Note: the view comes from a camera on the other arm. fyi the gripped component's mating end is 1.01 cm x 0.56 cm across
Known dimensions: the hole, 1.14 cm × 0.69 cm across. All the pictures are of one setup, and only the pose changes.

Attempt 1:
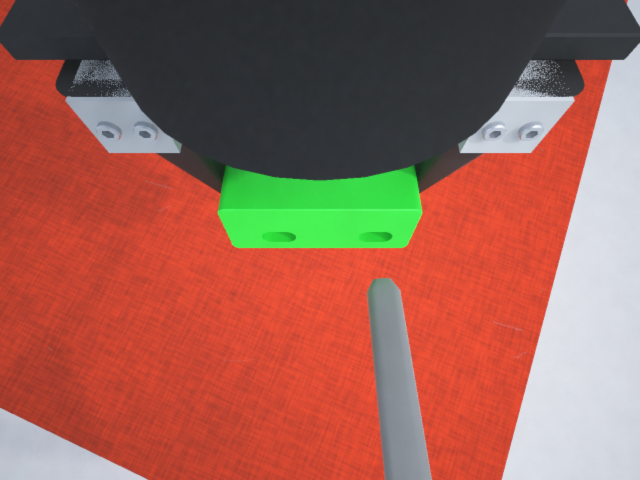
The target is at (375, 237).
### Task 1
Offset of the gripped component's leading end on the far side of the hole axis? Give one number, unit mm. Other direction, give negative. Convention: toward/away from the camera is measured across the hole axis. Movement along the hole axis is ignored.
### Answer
-1.3

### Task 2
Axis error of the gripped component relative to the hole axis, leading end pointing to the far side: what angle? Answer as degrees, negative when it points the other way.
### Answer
10

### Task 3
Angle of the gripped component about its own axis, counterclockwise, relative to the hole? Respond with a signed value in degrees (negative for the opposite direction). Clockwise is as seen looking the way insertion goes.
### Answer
5
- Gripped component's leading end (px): (381, 281)
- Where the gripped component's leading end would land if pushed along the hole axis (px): (377, 235)
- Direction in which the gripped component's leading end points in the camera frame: [0.00, -0.78, 0.62]
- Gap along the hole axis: 16.2 mm

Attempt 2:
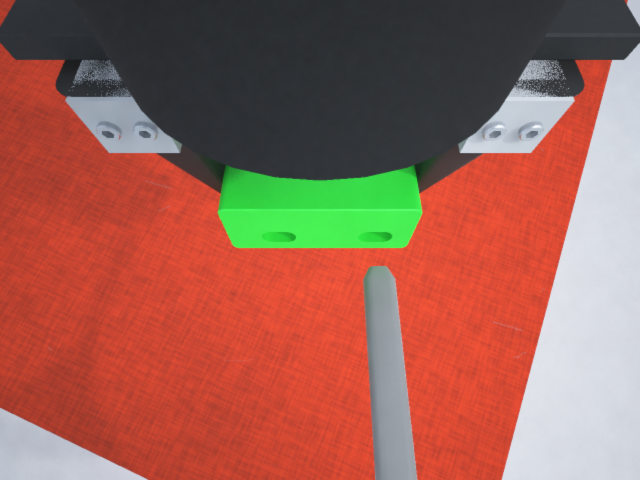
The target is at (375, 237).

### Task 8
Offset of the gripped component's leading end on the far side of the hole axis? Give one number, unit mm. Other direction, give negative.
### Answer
0.0

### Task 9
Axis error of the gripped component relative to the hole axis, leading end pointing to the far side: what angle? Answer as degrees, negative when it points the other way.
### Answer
0

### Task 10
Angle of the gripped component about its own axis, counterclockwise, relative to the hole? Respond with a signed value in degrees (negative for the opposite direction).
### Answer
0
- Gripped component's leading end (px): (378, 268)
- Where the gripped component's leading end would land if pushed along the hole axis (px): (375, 237)
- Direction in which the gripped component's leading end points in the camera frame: [0.00, -0.88, 0.48]
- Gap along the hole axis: 11.3 mm

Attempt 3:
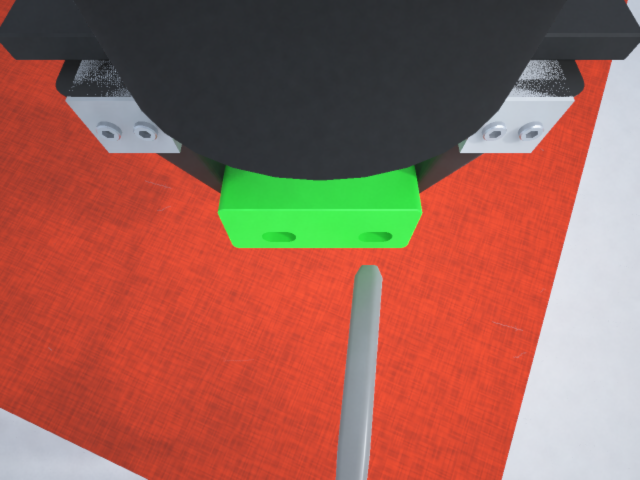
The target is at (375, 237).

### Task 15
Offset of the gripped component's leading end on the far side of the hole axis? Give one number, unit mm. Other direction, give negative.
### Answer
10.9

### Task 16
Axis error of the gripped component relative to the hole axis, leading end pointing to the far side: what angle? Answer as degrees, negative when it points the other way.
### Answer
-8

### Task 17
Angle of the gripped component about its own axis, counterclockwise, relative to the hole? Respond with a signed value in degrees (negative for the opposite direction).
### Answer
29
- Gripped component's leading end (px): (369, 266)
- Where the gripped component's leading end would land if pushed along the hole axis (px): (368, 252)
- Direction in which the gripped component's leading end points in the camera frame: [0.13, -0.94, 0.33]
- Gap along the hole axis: 5.6 mm

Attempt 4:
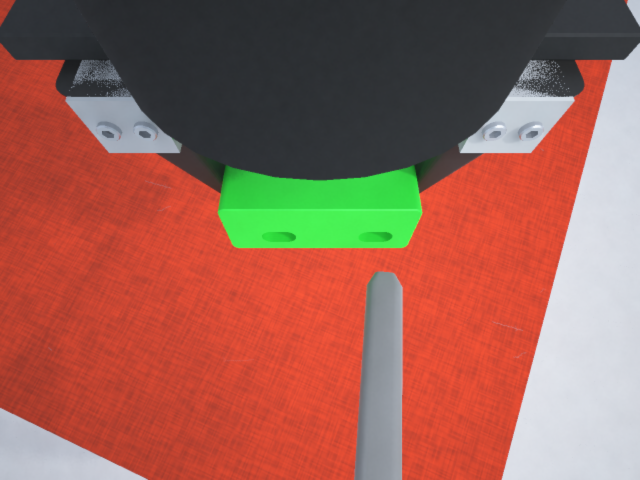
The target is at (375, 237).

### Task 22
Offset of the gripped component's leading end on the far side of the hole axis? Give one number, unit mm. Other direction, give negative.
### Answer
-7.8

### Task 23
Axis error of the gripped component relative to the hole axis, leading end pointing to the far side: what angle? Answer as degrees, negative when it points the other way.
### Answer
6

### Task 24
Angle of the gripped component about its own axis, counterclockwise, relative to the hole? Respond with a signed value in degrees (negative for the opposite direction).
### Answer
3
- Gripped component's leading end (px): (384, 274)
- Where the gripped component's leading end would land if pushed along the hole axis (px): (380, 224)
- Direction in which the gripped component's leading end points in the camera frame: [0.13, -0.83, 0.54]
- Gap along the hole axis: 16.8 mm

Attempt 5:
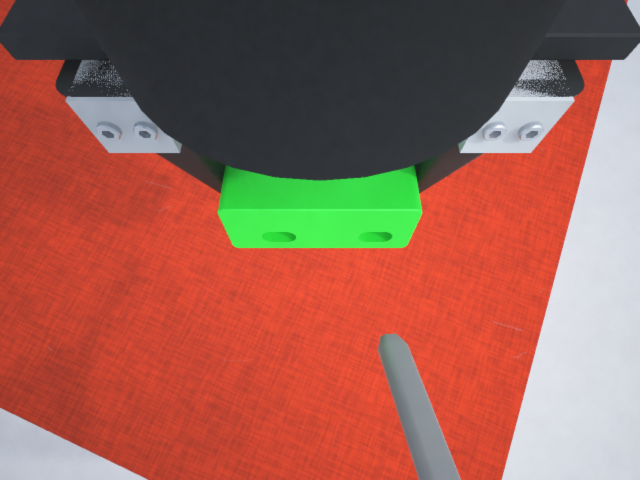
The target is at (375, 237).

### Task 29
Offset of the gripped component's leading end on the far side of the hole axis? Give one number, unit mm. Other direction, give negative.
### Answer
12.5

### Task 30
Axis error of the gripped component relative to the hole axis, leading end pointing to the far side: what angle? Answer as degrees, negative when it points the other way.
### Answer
17

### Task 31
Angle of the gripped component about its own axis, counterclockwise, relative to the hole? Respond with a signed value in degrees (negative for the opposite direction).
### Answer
-13
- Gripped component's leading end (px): (388, 336)
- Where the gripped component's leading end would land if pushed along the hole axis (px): (381, 253)
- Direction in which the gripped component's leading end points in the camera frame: [-0.17, -0.67, 0.72]
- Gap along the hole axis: 30.0 mm

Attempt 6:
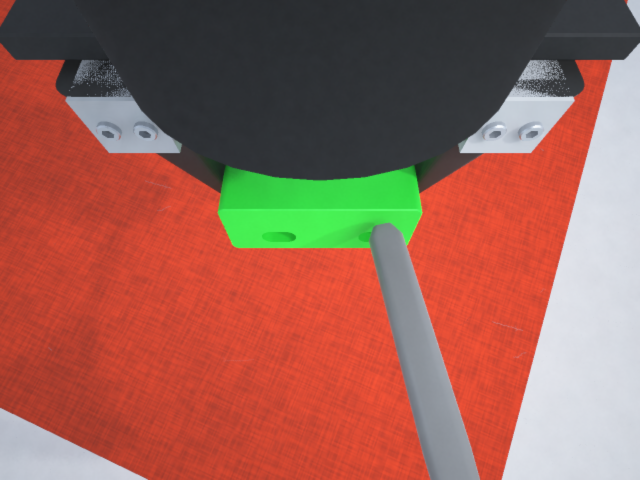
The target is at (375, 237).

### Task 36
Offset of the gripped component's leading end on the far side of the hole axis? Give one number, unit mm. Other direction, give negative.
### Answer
-11.9

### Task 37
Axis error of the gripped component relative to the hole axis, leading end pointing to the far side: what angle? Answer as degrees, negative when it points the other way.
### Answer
2

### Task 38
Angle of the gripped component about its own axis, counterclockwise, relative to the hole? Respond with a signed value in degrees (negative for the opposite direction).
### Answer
9
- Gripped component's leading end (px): (382, 226)
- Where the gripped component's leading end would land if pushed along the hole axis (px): (381, 217)
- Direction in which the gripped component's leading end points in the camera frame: [-0.14, -0.84, 0.53]
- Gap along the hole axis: 3.2 mm

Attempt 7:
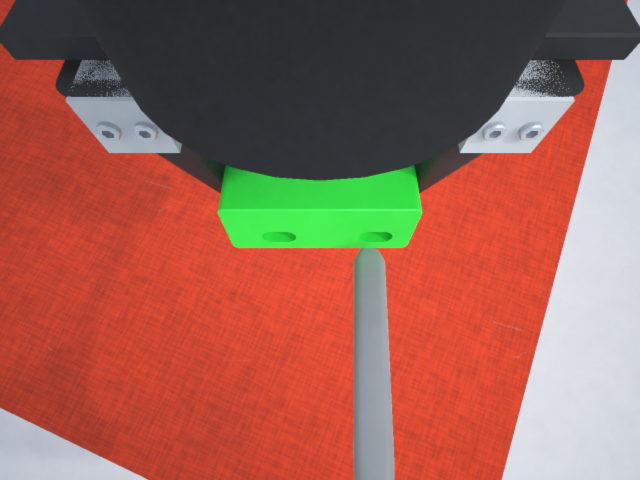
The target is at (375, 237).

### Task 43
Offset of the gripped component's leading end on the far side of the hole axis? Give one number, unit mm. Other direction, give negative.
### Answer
-0.5

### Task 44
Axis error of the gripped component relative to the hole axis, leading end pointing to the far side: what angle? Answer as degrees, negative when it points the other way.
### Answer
1

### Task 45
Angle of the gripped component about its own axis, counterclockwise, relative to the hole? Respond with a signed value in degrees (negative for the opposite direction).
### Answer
0
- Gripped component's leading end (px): (368, 250)
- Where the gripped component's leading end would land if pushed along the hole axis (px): (367, 237)
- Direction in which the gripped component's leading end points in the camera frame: [0.05, -0.87, 0.48]
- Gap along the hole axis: 5.0 mm

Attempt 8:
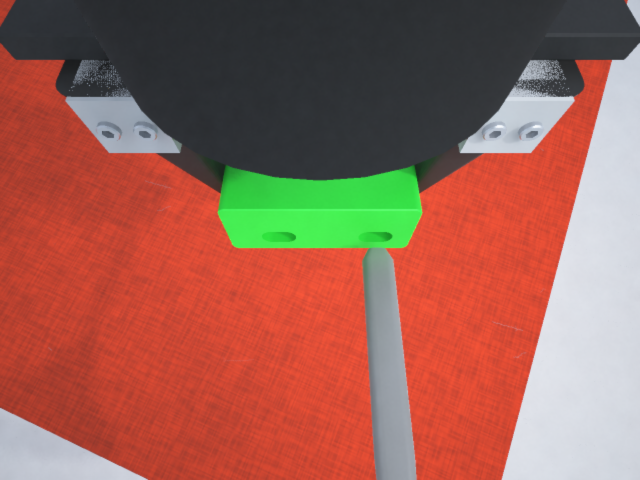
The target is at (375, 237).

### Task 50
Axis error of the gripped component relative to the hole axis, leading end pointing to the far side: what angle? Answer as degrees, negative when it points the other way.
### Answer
0

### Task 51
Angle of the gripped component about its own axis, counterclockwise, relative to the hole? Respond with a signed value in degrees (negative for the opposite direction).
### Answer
0
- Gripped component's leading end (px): (376, 250)
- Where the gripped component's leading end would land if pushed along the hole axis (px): (375, 237)
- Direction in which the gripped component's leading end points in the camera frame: [0.00, -0.88, 0.48]
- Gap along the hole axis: 4.8 mm
